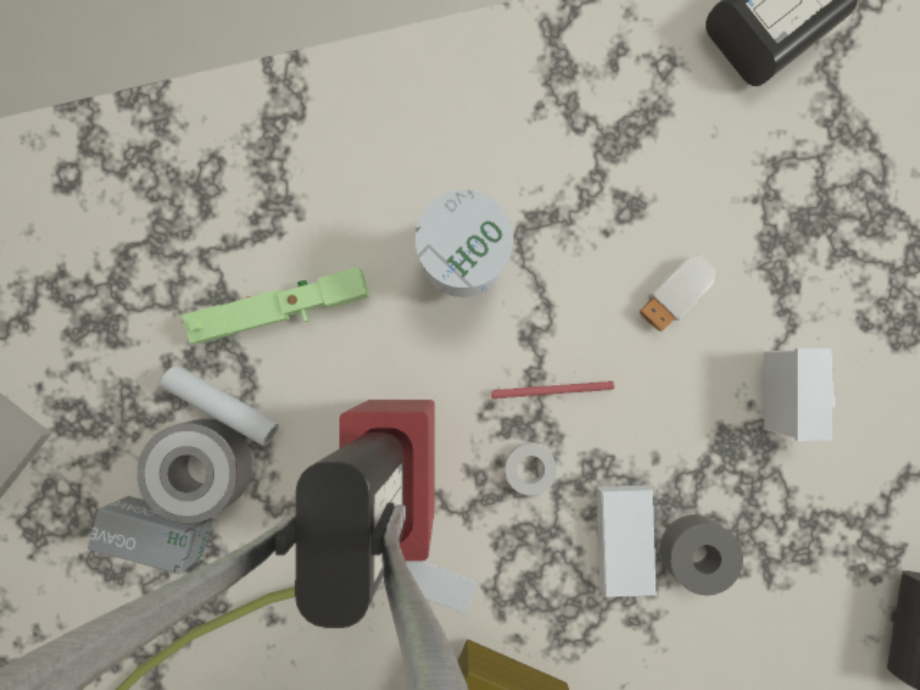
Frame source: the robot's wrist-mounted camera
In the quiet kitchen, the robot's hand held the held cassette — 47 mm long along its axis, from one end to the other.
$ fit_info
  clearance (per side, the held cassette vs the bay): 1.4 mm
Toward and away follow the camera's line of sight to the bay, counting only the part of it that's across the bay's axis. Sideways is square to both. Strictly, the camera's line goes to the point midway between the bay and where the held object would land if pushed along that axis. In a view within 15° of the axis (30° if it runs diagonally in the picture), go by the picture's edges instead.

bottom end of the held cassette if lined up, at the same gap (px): (379, 494)
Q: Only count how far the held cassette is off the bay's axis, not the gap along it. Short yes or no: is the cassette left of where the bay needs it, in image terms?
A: Yes
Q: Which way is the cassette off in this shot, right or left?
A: It's off to the left.
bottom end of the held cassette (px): (377, 491)
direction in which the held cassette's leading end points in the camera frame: [0.07, 0.01, 1.00]
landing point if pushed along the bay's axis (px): (381, 484)
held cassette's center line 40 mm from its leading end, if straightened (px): (351, 536)
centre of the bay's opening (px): (383, 486)
